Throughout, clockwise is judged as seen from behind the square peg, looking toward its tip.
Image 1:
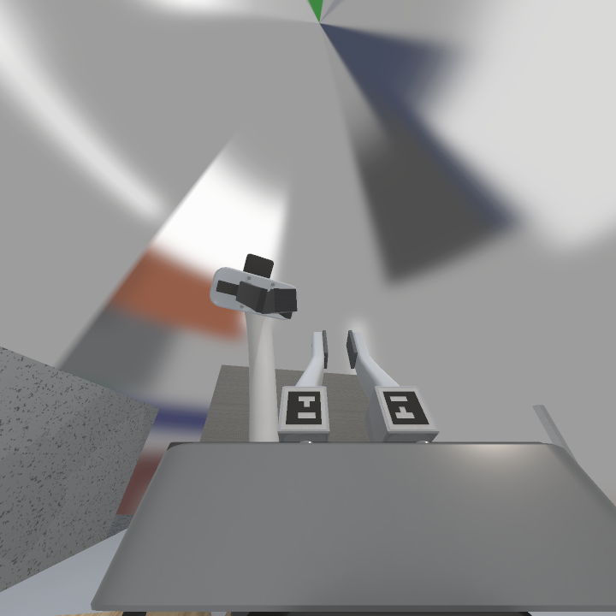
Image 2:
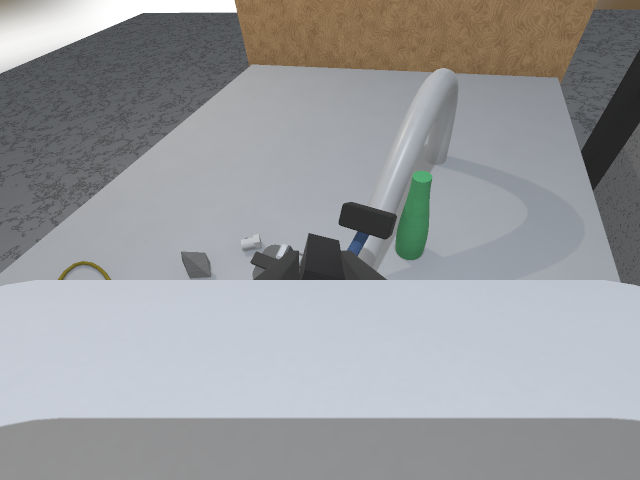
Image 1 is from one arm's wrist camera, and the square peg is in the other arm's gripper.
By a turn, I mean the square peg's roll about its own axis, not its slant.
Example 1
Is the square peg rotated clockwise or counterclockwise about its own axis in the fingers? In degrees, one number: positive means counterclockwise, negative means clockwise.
-14
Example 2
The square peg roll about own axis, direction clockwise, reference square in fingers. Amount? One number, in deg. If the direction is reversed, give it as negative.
14
